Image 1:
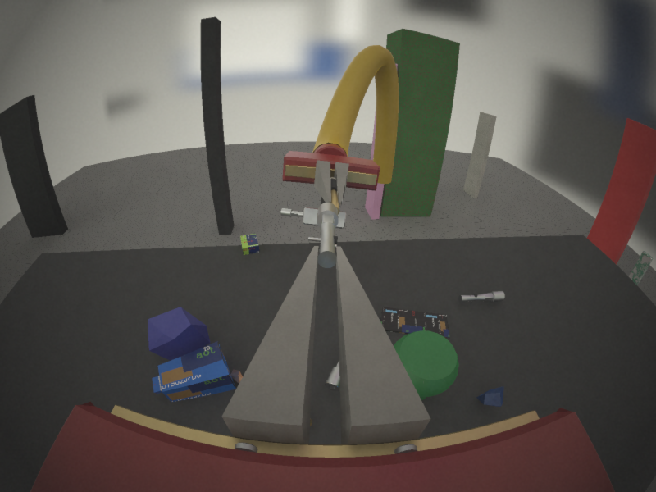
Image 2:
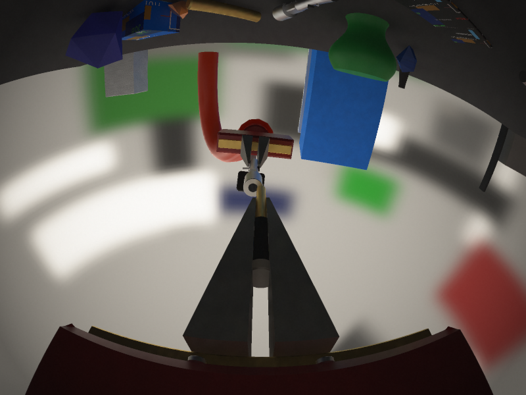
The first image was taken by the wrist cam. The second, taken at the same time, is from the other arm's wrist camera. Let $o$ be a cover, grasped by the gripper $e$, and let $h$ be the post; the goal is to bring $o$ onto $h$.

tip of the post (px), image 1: (335, 211)
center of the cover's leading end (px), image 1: (327, 211)
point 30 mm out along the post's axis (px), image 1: (337, 225)
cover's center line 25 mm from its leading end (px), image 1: (327, 222)
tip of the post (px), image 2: (261, 189)
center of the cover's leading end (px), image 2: (252, 187)
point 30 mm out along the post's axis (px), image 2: (261, 176)
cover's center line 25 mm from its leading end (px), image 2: (253, 178)
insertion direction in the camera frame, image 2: [0.01, 0.44, -0.90]
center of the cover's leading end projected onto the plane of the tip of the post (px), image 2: (252, 189)
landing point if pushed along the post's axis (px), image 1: (327, 209)

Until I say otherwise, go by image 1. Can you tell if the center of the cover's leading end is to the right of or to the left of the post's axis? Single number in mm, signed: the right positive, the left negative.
-6.5

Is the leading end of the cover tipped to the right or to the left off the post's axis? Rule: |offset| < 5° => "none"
none

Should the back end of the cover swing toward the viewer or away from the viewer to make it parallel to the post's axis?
away

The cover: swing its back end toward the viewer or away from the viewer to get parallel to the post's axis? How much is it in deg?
2° away

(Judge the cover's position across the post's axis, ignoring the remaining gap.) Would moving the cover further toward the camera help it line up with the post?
No

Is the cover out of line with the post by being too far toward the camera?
Yes

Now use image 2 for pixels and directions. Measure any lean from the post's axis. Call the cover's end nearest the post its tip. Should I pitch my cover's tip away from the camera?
Yes.

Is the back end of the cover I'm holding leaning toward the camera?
No.

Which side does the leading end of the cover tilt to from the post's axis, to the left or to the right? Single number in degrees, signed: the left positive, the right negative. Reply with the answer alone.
-1
